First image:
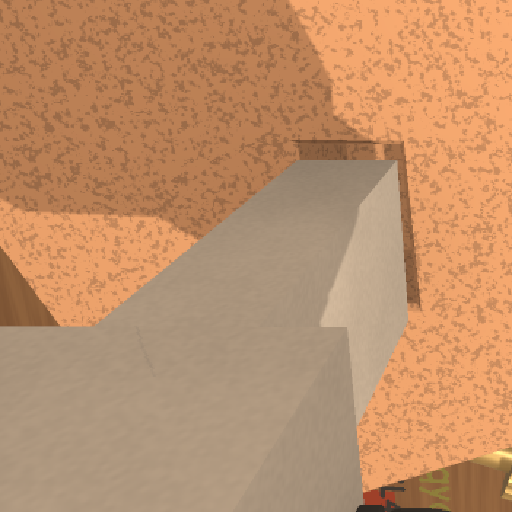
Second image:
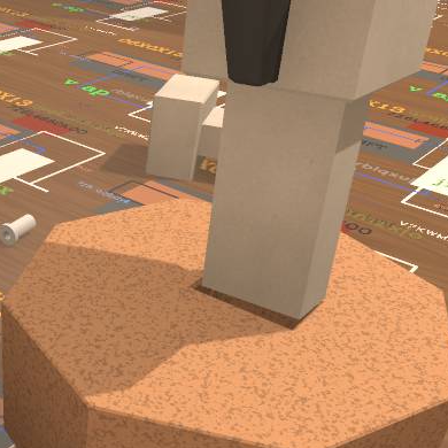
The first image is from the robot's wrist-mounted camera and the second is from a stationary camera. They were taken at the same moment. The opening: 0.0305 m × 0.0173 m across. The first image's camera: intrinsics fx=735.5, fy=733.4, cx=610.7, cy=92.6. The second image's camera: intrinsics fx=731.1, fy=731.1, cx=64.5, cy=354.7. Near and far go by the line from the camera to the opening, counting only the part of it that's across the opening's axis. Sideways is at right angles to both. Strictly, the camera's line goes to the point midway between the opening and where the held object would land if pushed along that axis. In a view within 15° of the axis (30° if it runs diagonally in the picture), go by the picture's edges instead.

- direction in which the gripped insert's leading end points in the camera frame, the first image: [0.00, -0.25, 0.97]
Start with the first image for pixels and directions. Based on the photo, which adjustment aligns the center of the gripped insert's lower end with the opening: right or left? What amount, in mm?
1.1 mm left
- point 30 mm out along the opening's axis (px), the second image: (277, 195)
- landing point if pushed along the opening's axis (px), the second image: (261, 296)
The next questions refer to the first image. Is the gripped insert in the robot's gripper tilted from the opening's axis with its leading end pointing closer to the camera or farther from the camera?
farther
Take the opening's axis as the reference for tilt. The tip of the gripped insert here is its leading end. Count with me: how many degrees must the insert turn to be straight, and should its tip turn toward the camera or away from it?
5 degrees, toward the camera.
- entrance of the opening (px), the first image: (356, 228)
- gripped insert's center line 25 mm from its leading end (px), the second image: (277, 206)
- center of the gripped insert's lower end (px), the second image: (262, 291)
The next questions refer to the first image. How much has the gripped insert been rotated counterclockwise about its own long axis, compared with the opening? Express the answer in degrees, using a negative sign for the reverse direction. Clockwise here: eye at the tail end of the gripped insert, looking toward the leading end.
-1
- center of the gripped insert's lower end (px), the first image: (354, 242)
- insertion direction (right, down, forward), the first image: [0.05, -0.31, 0.95]
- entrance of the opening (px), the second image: (255, 294)
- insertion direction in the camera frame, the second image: [-0.03, 0.80, 0.60]
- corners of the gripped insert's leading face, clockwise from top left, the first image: (297, 159), (397, 160), (408, 320), (314, 320)
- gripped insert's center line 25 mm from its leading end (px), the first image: (293, 324)
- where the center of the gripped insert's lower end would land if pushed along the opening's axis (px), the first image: (358, 237)
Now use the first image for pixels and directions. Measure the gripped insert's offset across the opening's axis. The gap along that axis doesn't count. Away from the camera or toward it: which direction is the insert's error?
Away from the camera.
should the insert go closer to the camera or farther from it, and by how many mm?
closer to the camera, 1.4 mm
